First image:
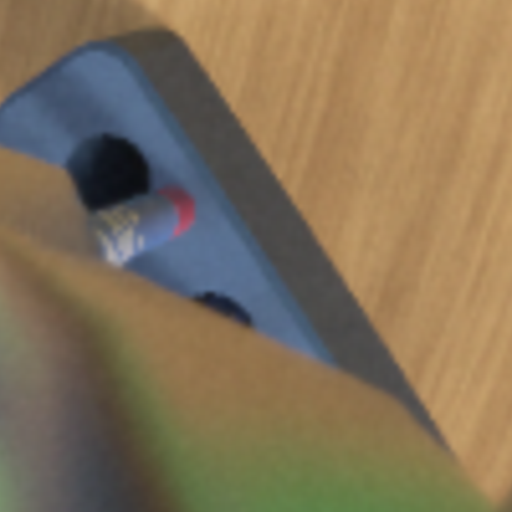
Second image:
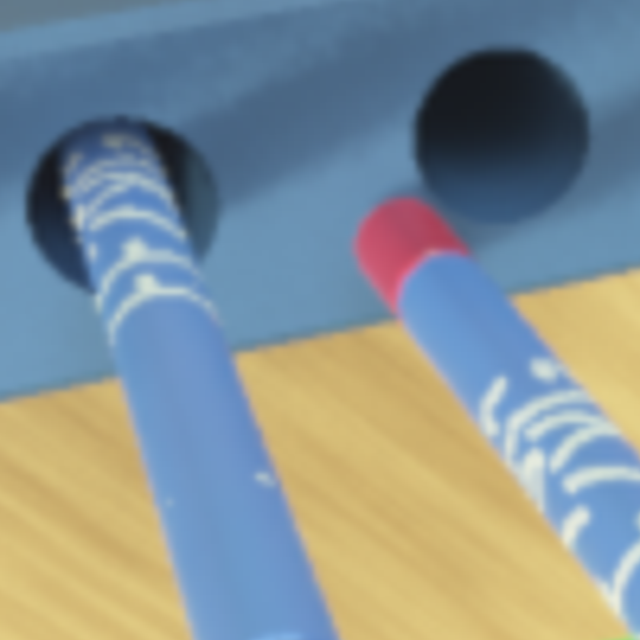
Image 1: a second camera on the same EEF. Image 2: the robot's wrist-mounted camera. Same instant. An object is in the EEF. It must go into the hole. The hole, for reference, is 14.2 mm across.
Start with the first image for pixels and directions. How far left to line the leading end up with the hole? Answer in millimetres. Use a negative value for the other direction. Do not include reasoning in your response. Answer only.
11

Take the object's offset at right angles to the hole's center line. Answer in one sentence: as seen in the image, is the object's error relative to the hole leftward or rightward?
Its error is rightward.
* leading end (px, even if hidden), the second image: [397, 238]
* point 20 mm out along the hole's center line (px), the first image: [70, 203]
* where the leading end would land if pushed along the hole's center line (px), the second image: [396, 237]
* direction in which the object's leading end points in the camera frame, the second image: [-0.41, -0.51, 0.76]

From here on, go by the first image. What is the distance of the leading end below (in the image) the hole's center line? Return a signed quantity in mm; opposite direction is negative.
4

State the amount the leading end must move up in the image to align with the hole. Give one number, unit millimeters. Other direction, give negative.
4

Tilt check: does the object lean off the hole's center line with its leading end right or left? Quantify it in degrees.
right, 1.1°
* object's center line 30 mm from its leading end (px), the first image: [121, 232]
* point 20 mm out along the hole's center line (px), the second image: [567, 224]

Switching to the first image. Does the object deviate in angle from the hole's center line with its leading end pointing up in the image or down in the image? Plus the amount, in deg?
down, 4.9°

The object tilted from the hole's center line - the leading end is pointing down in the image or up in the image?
down
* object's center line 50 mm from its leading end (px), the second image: [623, 525]
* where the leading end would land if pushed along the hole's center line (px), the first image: [174, 209]
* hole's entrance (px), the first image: [107, 179]
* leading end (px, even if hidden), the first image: [173, 209]
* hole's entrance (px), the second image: [502, 137]
